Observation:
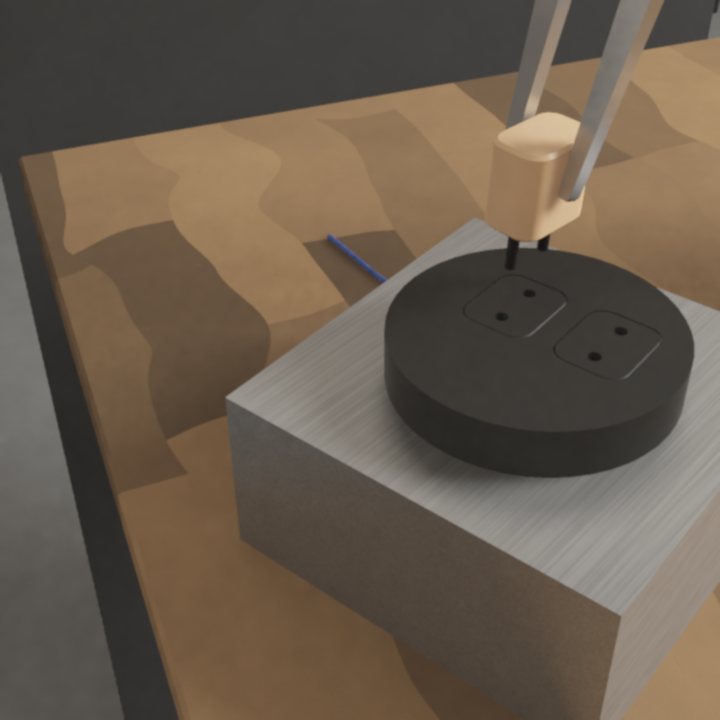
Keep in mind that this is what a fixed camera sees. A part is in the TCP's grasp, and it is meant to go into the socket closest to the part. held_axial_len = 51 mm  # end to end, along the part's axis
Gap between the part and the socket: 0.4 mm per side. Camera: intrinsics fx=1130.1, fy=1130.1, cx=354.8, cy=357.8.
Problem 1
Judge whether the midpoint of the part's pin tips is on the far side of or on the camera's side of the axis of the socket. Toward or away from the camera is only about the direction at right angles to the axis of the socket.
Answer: Far side
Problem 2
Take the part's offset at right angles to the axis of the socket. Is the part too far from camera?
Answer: Yes
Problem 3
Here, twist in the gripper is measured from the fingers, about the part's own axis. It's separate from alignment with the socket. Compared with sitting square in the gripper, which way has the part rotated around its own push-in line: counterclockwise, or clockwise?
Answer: It has rotated counterclockwise, by 9.7 degrees.
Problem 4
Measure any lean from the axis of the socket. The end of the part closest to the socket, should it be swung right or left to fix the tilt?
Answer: It should be swung right.
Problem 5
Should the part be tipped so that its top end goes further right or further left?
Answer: left
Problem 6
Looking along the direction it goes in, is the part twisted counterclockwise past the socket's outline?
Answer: No.
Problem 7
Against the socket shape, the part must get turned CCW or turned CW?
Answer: CCW
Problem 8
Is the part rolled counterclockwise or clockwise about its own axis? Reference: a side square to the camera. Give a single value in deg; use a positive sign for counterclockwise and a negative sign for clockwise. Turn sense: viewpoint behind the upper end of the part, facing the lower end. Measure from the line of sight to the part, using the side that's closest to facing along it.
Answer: -34.3
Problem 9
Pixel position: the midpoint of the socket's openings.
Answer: [515, 304]
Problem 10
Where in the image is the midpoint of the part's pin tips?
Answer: [526, 258]
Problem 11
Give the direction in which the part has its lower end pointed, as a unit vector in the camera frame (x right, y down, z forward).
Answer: [-0.03, 0.79, 0.62]
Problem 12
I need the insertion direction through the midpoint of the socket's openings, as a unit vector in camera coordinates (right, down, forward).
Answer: [0.01, 0.79, 0.61]
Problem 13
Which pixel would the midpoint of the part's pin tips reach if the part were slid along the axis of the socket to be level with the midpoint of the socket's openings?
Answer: [523, 289]
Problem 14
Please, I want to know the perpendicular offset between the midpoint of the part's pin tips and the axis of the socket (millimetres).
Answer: 10.9 mm
